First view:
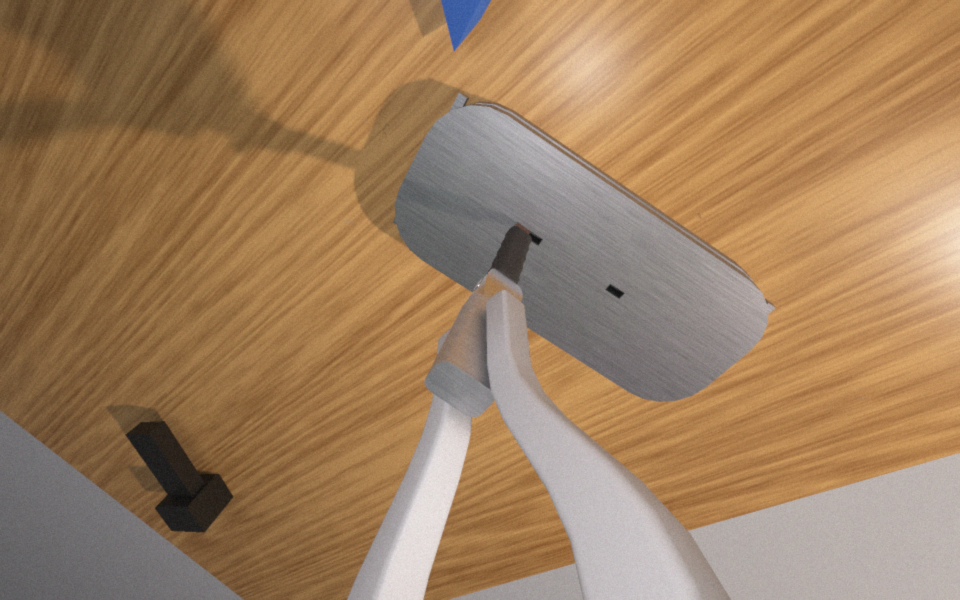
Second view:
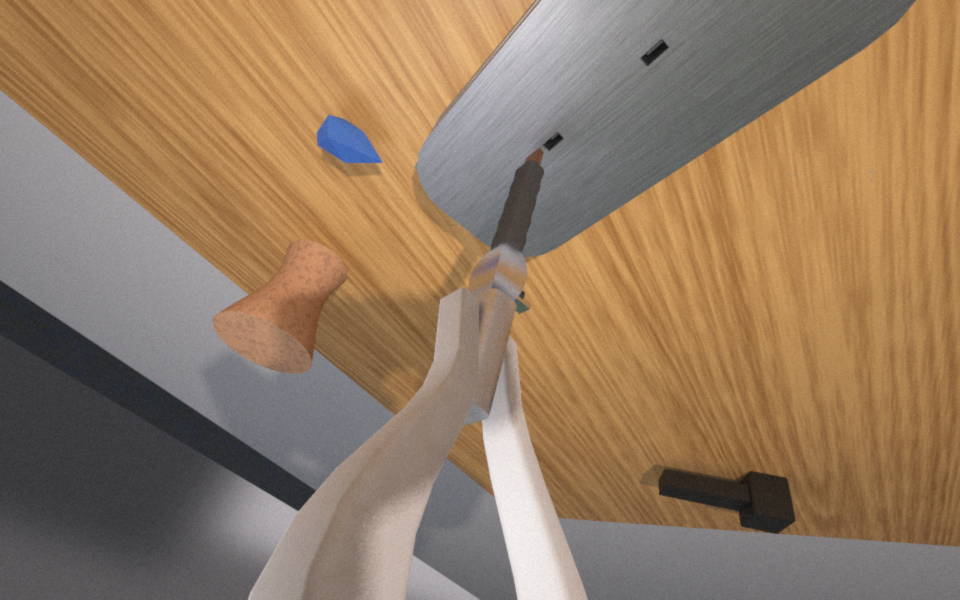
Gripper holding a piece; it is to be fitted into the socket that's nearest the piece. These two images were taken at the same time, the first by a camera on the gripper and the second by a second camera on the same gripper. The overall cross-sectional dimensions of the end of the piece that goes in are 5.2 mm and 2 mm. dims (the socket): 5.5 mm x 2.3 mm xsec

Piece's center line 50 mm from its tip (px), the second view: (498, 274)

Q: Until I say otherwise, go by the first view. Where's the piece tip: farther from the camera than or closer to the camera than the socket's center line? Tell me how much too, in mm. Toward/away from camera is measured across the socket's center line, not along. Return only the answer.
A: Closer, 3 mm

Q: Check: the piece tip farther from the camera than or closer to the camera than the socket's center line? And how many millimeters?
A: Closer, 3 mm
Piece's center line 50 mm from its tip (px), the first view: (495, 296)

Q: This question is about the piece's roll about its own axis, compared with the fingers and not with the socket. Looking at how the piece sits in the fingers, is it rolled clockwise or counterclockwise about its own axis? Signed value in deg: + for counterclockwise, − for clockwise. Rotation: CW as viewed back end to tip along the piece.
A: 11.8

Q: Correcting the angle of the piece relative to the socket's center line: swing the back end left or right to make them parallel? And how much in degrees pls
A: 0.0°

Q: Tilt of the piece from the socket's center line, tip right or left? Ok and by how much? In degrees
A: 0.0°
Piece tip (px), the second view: (535, 154)
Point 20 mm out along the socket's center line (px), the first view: (526, 260)
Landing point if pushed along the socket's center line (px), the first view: (523, 225)
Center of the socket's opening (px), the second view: (553, 141)
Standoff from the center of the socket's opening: 3 mm
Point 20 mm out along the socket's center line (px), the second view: (542, 180)
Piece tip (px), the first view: (522, 228)

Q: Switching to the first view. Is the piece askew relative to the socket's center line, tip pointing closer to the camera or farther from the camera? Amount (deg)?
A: 0.0°
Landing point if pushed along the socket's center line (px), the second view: (536, 148)
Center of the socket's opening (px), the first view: (533, 237)
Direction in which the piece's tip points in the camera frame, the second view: [0.24, -0.74, 0.63]

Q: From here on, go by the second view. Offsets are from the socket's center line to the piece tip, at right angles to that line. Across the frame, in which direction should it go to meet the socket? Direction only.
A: right

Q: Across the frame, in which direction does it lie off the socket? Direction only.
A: left

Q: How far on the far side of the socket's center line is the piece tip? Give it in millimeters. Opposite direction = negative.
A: 4

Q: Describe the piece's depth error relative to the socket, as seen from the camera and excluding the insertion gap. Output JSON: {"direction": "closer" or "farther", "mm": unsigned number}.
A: {"direction": "farther", "mm": 4}

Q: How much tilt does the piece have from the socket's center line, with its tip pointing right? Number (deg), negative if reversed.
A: 0.0
